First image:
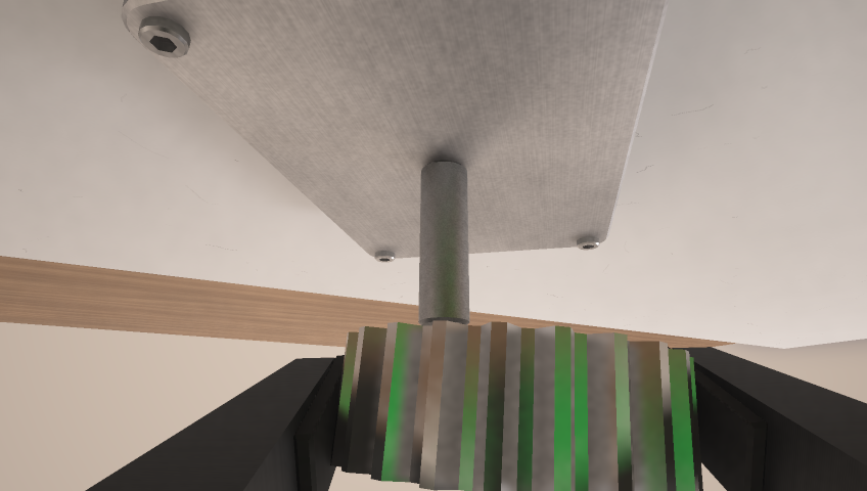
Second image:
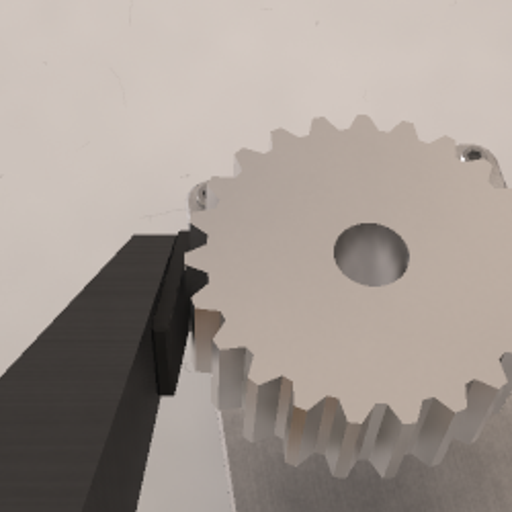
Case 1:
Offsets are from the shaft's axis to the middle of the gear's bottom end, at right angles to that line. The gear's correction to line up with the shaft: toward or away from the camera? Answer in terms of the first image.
Away
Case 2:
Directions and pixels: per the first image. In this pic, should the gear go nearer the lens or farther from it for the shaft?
Farther
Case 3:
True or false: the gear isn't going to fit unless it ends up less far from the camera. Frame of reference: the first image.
False
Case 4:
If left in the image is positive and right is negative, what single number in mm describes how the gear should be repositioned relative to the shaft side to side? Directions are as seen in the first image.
+11 mm
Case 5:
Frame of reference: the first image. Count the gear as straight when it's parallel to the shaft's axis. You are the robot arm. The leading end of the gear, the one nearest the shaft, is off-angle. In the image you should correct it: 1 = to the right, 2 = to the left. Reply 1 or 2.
2
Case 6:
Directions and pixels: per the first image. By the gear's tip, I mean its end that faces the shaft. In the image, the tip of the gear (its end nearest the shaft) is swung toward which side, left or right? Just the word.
right
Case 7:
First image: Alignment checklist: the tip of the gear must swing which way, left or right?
left
